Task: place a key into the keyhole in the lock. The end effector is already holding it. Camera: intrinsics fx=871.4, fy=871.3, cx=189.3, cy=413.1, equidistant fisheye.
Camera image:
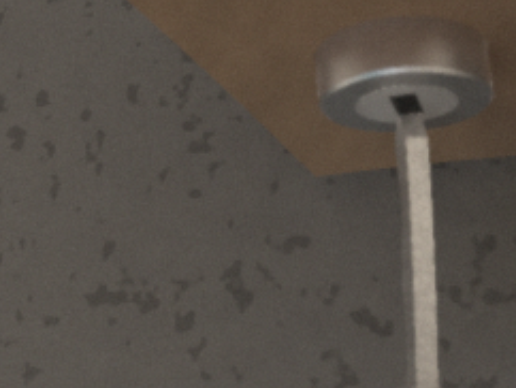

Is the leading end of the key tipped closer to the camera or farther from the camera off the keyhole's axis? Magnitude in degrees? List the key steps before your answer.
If it were straight, the key would be seen about 70° from end-on
It's seen about 77° from end-on
Its back end leans 77 - 70 = 7° farther from the camera, so its leading end points closer to the camera
Final answer: 7° closer

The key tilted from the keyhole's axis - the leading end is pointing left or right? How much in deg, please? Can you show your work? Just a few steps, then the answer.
Leading end at [408, 118]
30 mm back along its center line: [420, 372]
If it were straight, that would be at [428, 372]
The difference has a component of 8.0 px left
At about 8.64 px/mm, that's 8.0 / 8.64 = 0.9 mm
Its back end leans asin(0.9 / 30) = 2° that way, so its leading end points right
Final answer: 2° right

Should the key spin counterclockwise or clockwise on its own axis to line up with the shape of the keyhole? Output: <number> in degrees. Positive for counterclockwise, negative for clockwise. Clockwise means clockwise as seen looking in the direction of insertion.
22
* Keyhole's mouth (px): [406, 104]
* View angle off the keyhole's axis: 69°
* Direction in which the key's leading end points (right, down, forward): [-0.04, -0.99, -0.10]
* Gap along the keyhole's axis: 1.8 mm
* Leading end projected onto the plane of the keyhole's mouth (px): [407, 104]
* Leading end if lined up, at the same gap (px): [408, 118]
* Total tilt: 7°
